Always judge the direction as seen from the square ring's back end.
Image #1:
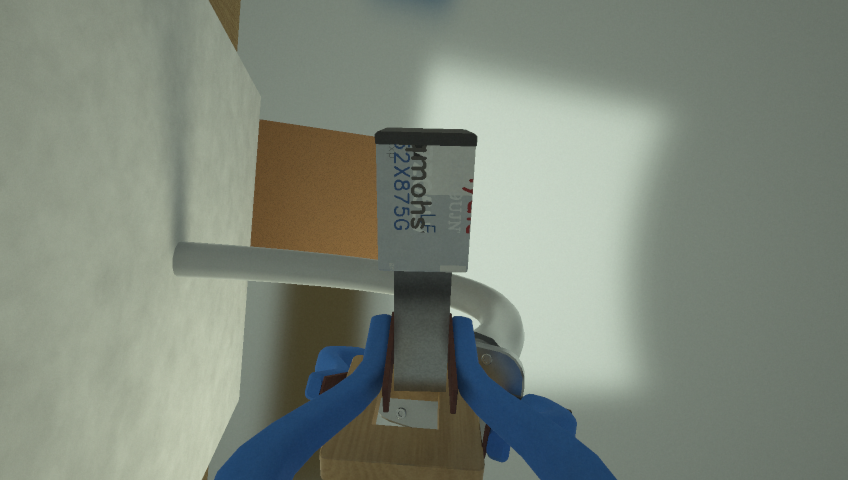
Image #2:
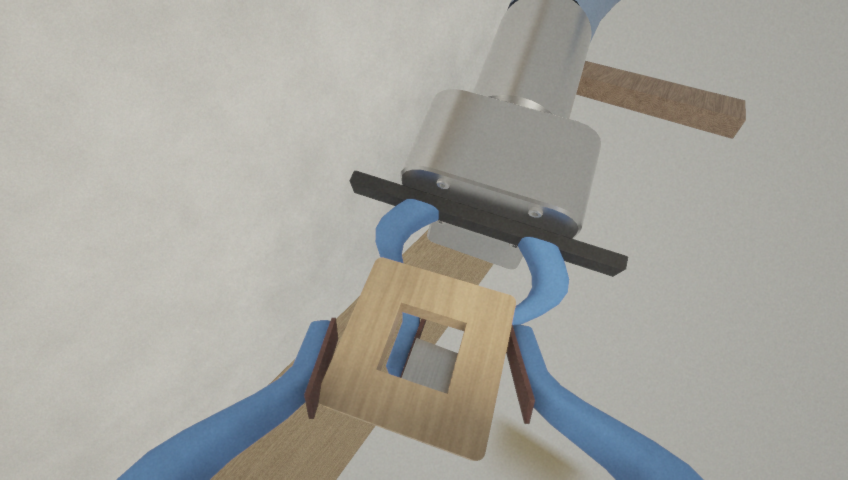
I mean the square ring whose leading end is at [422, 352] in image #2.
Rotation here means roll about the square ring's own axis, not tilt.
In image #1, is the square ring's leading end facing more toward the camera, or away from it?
Toward
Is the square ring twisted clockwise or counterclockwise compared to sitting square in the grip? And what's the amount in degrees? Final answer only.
16.6 degrees clockwise
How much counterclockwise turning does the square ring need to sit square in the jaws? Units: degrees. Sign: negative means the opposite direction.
16.6
